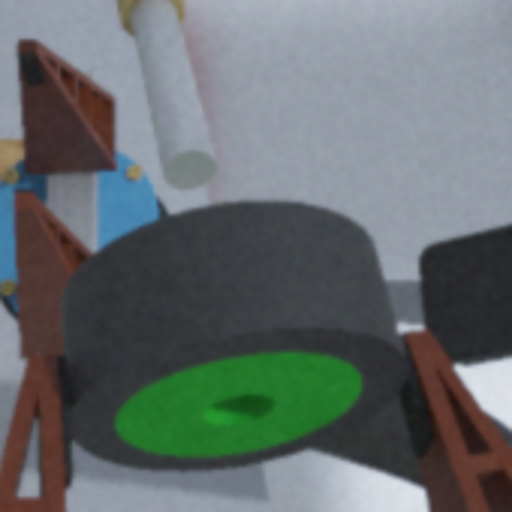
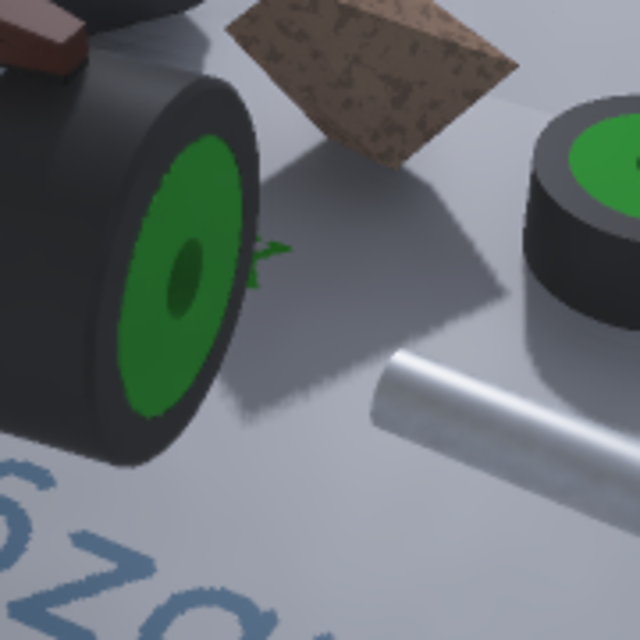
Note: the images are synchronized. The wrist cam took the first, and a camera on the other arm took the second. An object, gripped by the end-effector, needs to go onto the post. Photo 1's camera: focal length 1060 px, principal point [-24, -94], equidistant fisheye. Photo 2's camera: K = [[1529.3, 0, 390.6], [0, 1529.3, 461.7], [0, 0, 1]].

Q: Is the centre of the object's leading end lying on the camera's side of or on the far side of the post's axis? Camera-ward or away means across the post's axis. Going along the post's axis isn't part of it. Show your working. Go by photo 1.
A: Photo 1: leading end at [220, 288], post at [189, 170]
Photo 2: leading end at [185, 278], post at [391, 387]
Let g be the gap along the axis, d the offset away from photo 1's camera, and s the offset to the right in photo 1
s ≈ 0.6 mm
In photo 1 it looks 15.7 mm out along the axis: 0.7 g + 0.71 d = 15.7
In photo 2 it looks 23.7 mm out along the axis: 0.94 g + 0.29 d + 0.16 s = 23.7
Solving: g = 26.3 mm, d = -3.8 mm
=> Camera's side
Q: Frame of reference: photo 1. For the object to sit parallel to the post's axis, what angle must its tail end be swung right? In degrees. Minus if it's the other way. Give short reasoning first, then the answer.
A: Leading end at [220, 288]
10 mm back along its center line: [231, 357]
If it were straight, that would be at [233, 350]
The difference has a component of 3.5 px left
At about 8.3 px/mm, that's 3.5 / 8.3 = 0.4 mm
Its tail end leans asin(0.4 / 10) = 2° that way, so its leading end points right
=> 2
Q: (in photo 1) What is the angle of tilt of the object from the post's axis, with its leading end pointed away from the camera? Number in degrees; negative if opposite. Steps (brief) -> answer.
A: Leading end at [220, 288]
10 mm back along its center line: [231, 357]
If it were straight, that would be at [233, 350]
The difference has a component of 7.5 px away from the camera
At about 4.64 px/mm, that's 7.5 / 4.64 = 1.6 mm
Its tail end leans asin(1.6 / 10) = 9° that way, so its leading end points towards the camera
=> -9
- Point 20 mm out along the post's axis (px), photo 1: [212, 271]
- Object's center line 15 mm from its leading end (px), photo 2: [53, 243]
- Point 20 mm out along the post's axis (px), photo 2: [215, 315]
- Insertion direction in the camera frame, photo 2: [0.87, 0.37, -0.32]
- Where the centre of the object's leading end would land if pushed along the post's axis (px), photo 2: [409, 369]
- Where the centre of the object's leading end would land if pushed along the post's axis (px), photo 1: [189, 152]
